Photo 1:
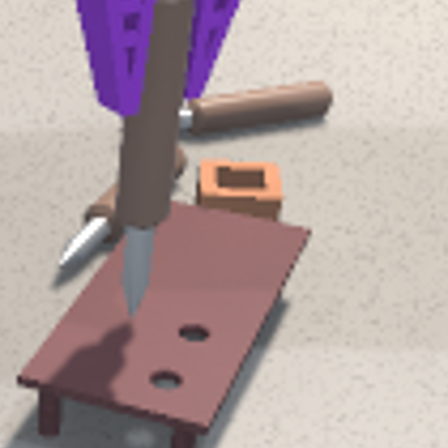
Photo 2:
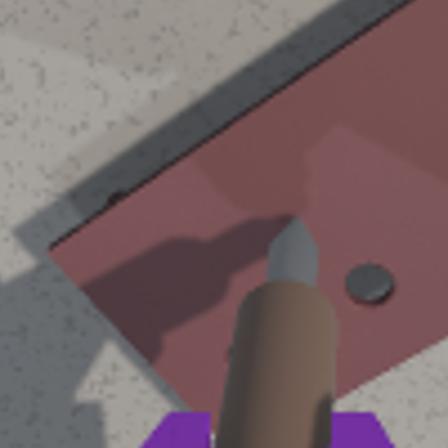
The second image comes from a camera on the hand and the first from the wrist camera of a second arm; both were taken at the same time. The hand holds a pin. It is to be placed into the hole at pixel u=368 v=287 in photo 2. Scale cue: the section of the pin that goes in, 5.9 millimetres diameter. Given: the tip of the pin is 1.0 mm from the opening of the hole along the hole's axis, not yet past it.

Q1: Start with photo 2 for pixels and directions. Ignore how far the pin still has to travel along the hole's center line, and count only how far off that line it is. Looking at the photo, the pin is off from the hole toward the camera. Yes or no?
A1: Yes

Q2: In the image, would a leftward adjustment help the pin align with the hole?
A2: No

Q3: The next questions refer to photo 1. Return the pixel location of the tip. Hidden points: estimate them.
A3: [132, 317]

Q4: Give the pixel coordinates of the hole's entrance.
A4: [194, 332]

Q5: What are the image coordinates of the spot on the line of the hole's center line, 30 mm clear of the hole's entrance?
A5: [213, 205]

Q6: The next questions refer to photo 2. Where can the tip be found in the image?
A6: [297, 219]

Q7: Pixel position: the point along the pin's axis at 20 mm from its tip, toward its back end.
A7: [289, 300]

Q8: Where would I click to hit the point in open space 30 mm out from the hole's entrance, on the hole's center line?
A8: [372, 420]

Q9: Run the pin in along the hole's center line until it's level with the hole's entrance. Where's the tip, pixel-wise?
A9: [297, 216]

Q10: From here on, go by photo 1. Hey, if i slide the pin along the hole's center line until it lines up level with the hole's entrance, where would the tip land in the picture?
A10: [131, 321]
